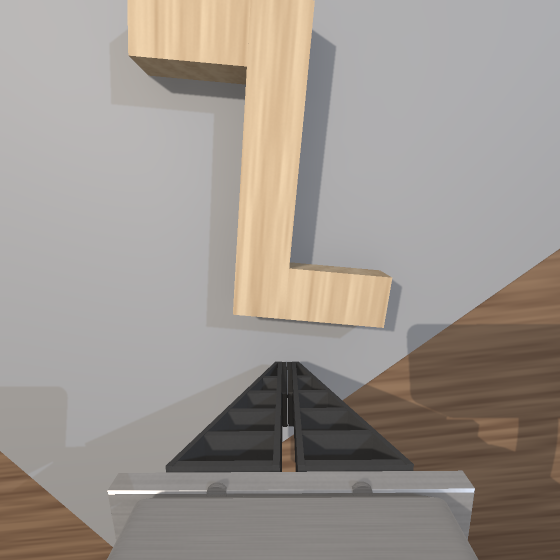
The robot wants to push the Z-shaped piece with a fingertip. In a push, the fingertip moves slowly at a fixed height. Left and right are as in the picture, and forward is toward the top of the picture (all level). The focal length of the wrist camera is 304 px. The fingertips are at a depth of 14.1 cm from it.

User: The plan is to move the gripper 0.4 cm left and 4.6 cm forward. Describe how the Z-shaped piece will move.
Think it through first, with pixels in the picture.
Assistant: The push goes from (287, 376) to (278, 279).
In the picture, it goes mostly up.
The center of mass is at (270, 176).
The push's line passes through the center of mass.
Pushing up, through the center of mass, slides it with almost no turn.
Answer: It slides along with almost no turn.
